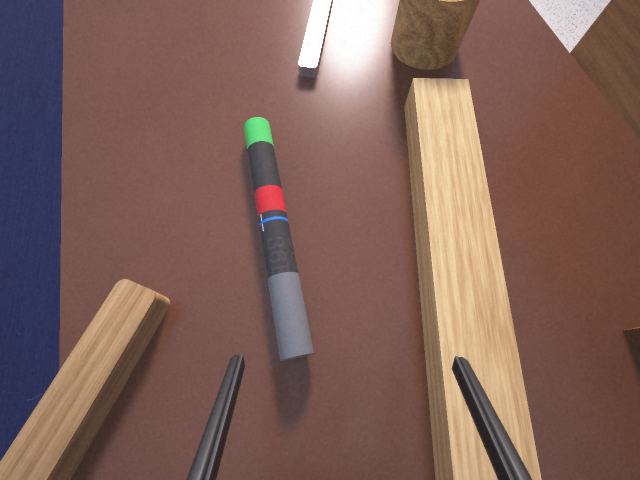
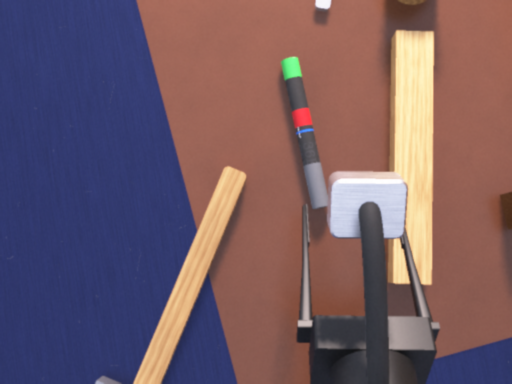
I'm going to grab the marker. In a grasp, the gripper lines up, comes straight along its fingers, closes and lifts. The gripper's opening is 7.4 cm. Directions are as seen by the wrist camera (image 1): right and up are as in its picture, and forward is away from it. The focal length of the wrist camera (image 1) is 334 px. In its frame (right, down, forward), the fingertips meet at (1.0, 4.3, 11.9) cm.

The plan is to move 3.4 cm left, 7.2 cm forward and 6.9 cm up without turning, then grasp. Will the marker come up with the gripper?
Yes

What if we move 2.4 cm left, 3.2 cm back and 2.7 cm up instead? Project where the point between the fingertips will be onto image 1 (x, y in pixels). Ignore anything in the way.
(268, 303)

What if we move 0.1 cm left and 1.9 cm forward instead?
(342, 344)

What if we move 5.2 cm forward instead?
(339, 324)
